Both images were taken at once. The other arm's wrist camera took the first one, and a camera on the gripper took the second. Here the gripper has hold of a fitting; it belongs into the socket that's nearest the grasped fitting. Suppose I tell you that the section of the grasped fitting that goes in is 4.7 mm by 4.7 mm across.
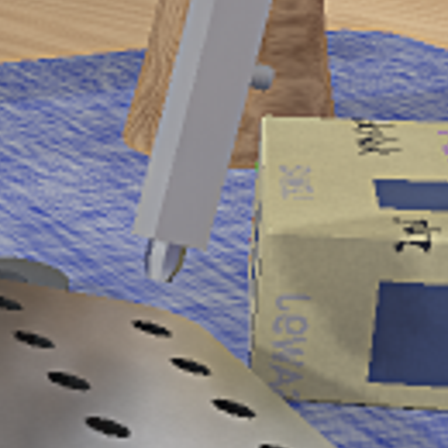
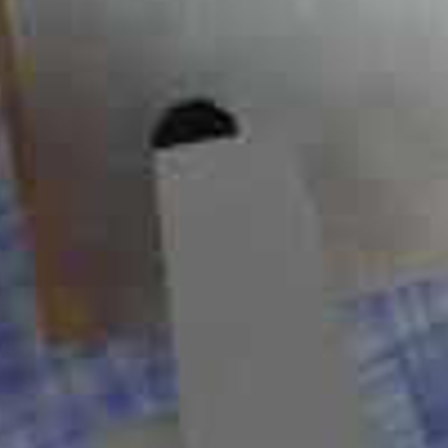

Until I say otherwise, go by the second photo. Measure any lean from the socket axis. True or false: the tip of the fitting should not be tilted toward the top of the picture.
True
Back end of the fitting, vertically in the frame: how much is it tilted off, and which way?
13°, down
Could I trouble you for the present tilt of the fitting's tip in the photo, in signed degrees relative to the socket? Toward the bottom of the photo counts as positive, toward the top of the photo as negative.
-13°
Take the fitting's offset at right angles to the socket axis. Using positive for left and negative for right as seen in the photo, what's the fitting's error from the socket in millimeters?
-1.2 mm
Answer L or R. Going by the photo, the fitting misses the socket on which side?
R
